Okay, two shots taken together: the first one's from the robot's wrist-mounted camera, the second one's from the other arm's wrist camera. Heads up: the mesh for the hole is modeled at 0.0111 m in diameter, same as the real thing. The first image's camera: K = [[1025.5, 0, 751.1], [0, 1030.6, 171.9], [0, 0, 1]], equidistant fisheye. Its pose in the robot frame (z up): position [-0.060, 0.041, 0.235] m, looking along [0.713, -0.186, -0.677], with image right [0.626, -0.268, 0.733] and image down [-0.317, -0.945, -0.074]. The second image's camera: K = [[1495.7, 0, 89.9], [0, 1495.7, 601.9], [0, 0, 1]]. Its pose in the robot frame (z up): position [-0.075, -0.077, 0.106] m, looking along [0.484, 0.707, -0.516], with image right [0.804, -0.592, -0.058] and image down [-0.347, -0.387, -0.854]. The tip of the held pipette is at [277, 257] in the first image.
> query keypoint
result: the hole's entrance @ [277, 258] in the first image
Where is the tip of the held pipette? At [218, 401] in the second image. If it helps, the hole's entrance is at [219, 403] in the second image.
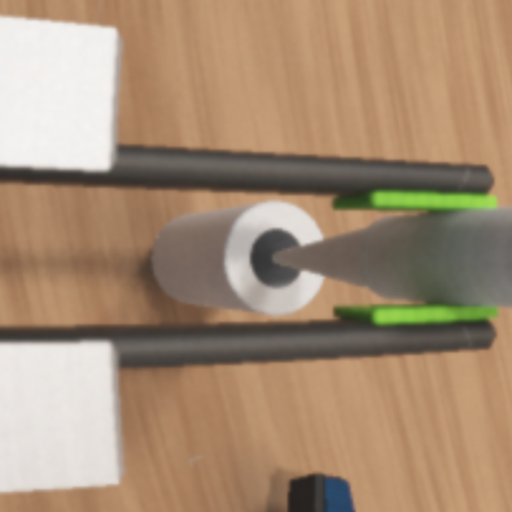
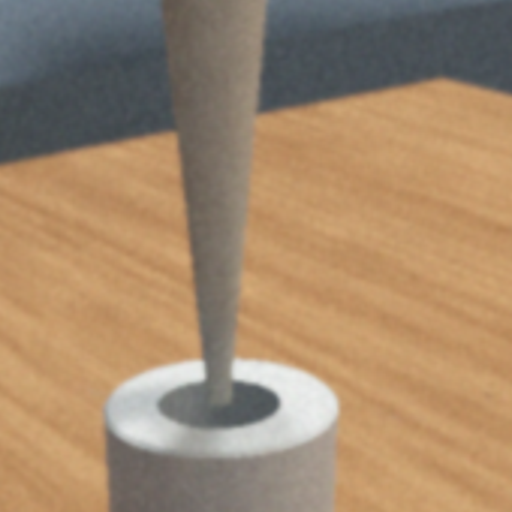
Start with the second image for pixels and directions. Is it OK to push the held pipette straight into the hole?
Yes. It's lined up and straight, so guide it straight in.
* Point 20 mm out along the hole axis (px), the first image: [318, 257]
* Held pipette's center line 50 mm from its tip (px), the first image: [399, 257]
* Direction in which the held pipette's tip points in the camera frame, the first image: [-0.73, 0.07, 0.68]
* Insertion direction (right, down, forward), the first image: [-0.73, 0.07, 0.68]
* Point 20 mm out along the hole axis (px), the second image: [216, 178]
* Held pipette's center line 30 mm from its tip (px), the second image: [214, 49]
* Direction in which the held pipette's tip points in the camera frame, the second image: [0.06, 0.85, 0.52]
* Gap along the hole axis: 0.2 mm
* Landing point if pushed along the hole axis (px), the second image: [218, 402]
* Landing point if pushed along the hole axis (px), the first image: [277, 257]
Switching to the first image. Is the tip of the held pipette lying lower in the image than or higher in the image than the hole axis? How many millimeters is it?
Higher, 0.1 mm
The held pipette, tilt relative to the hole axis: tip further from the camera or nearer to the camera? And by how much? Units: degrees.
0 degrees
